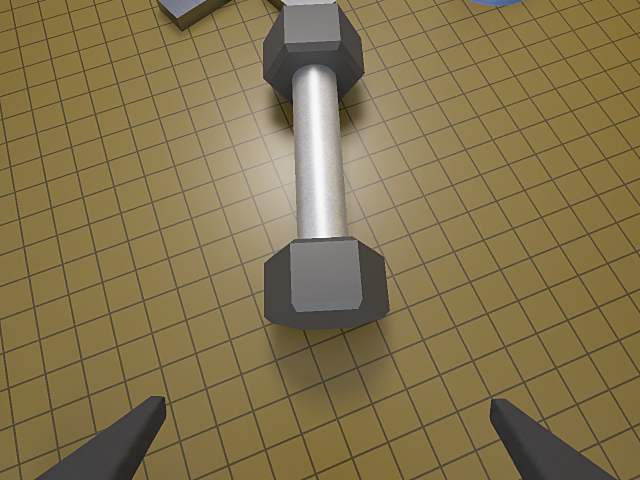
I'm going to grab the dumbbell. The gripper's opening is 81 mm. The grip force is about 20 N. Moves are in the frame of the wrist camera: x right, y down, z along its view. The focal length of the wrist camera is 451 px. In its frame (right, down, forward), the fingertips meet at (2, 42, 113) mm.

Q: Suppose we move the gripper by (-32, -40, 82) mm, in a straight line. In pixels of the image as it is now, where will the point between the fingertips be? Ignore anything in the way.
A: (249, 244)

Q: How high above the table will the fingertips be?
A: 39 mm

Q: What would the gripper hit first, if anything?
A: The dumbbell
